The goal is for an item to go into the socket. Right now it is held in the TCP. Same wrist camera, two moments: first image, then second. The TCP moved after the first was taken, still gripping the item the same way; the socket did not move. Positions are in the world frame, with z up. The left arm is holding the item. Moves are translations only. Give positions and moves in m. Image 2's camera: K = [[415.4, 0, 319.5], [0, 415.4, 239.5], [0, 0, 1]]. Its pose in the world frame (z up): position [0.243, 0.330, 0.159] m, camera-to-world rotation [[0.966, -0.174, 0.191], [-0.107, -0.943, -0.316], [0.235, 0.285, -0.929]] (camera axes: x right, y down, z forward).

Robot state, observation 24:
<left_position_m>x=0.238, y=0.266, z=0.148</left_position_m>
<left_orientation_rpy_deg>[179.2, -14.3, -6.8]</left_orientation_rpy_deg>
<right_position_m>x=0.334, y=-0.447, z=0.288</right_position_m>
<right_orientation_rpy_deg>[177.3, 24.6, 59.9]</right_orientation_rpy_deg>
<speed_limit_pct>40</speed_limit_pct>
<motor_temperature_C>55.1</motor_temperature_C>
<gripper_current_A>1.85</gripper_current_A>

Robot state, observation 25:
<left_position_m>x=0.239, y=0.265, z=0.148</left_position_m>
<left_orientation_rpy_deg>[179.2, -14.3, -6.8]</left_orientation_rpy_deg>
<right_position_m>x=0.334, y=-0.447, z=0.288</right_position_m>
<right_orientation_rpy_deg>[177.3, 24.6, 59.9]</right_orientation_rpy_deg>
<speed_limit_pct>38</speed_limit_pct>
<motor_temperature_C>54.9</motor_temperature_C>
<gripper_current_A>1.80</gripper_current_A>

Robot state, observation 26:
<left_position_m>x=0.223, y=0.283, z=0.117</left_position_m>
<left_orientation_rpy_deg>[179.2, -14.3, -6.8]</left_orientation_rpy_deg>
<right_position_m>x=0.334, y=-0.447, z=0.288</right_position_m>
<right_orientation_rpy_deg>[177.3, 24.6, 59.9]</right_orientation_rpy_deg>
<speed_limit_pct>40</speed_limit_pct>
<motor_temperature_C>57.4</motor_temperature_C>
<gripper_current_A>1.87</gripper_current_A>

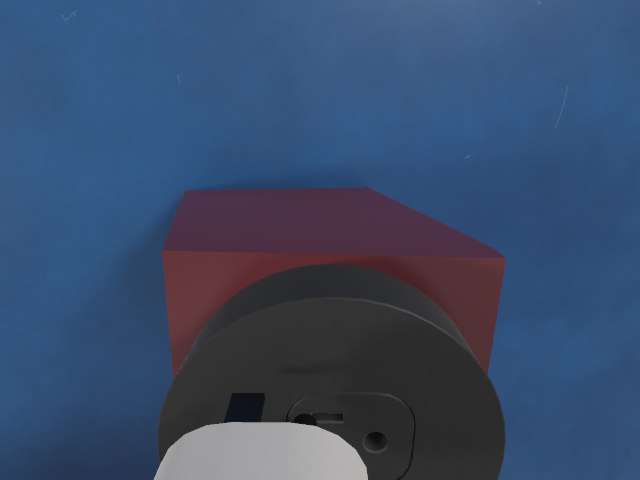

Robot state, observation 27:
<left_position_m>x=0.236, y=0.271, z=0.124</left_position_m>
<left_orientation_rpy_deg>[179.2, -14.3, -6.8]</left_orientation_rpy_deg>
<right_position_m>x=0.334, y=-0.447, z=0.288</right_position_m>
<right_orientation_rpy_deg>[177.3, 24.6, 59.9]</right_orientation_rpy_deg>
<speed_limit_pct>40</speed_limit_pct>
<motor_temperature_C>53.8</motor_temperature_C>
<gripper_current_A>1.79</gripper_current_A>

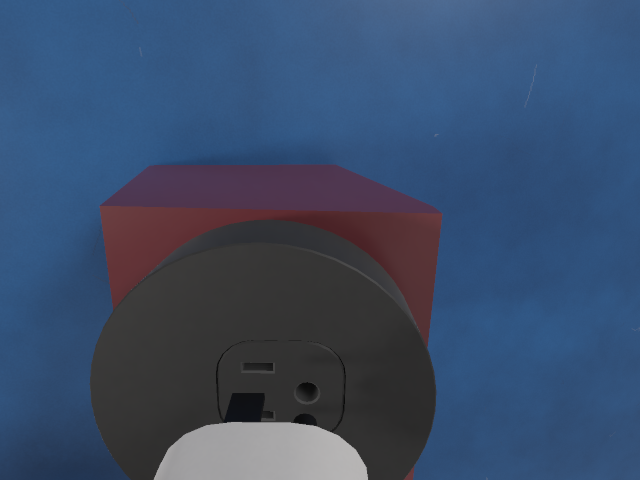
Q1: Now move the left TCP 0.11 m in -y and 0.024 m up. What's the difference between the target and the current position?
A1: x=0.000, y=-0.110, z=0.024

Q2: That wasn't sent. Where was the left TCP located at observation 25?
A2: x=0.239, y=0.265, z=0.148

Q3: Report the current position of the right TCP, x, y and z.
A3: x=0.334, y=-0.447, z=0.288
